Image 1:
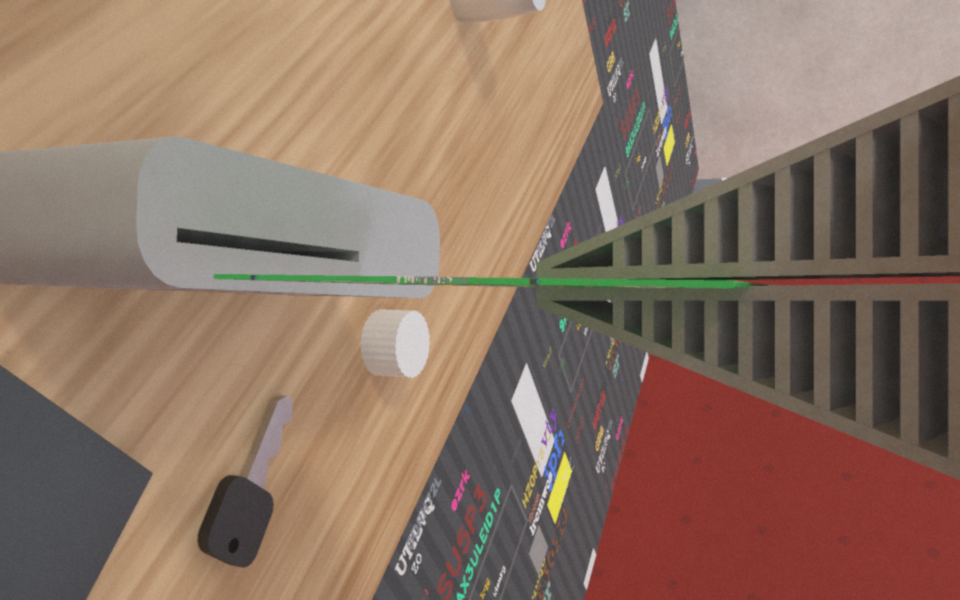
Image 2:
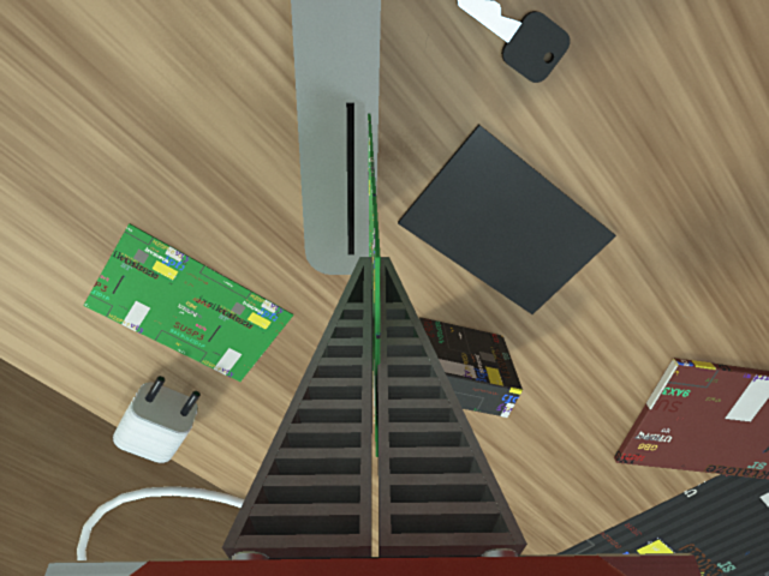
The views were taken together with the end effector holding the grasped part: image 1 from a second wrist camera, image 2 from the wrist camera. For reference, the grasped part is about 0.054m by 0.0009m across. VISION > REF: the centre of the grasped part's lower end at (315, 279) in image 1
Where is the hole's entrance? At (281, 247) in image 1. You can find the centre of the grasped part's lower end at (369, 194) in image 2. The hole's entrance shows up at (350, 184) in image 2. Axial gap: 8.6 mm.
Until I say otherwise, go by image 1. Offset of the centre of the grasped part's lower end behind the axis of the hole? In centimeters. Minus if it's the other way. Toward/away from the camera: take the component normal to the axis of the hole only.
-0.04
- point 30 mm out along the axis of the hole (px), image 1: (409, 246)
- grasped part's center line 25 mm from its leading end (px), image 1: (422, 281)
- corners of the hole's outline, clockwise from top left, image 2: (346, 102), (354, 102), (354, 255), (347, 255)
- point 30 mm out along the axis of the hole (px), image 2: (349, 221)
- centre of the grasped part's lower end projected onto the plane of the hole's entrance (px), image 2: (369, 185)
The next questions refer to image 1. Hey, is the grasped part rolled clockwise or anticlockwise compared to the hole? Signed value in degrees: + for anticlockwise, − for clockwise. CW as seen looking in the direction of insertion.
1
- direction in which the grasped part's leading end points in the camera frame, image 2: [-0.04, -0.56, 0.83]
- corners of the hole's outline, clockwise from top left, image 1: (176, 227), (359, 251), (358, 262), (176, 242)
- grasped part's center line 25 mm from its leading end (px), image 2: (371, 229)
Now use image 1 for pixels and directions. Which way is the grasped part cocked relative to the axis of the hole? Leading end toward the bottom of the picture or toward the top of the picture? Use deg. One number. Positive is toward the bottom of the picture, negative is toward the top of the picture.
0
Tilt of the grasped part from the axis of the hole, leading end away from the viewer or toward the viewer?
away
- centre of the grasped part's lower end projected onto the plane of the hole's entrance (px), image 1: (280, 279)
